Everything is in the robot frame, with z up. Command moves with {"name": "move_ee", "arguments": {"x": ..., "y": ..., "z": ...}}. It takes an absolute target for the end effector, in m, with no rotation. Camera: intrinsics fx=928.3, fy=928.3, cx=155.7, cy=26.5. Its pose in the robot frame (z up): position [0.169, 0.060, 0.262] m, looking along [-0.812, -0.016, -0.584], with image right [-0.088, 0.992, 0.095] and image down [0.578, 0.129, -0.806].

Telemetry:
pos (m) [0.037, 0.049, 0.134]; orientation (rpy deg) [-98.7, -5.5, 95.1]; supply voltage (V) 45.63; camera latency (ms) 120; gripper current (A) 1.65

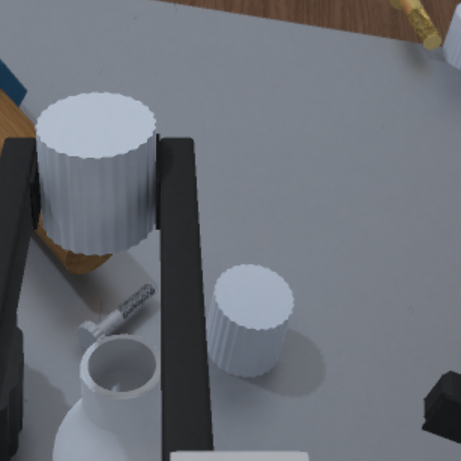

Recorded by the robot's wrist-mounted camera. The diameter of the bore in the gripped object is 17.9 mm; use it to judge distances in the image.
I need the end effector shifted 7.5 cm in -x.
{"name": "move_ee", "arguments": {"x": -0.038, "y": 0.049, "z": 0.134}}

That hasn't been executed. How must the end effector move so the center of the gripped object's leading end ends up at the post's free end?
{"name": "move_ee", "arguments": {"x": 0.046, "y": 0.057, "z": 0.101}}
